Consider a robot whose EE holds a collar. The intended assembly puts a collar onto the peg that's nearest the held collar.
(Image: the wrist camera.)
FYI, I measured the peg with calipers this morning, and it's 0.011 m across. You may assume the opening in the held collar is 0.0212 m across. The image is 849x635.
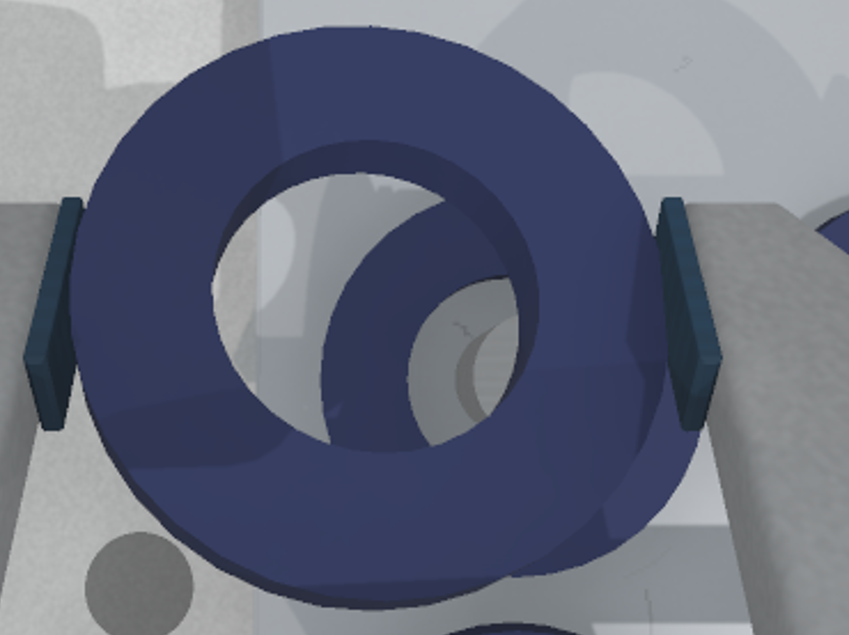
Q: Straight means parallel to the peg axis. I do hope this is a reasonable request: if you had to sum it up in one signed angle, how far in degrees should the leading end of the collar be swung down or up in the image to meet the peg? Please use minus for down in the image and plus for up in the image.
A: +15°
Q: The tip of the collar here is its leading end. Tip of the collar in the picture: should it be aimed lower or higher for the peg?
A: higher
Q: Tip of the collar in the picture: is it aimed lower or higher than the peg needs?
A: lower
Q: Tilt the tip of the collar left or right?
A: Right
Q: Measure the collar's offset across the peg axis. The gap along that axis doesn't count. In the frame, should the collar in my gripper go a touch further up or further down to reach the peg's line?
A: down
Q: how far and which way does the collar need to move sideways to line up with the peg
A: 14.6 mm right
